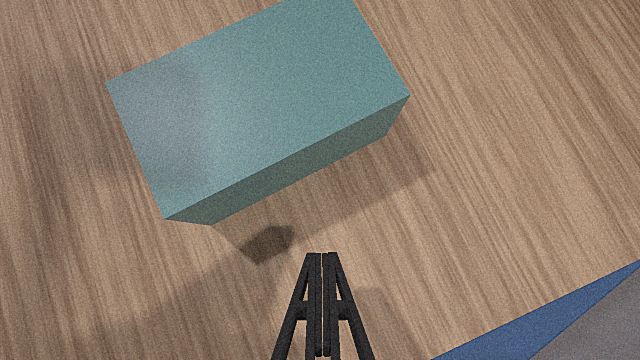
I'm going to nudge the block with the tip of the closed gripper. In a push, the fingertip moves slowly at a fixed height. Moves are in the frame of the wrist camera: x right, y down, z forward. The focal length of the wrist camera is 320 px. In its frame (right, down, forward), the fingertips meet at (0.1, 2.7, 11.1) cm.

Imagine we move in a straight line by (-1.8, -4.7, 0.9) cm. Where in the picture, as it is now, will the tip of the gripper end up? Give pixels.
(274, 126)

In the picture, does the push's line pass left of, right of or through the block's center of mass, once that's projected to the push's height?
Through it

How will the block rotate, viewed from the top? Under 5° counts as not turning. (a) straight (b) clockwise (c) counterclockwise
a
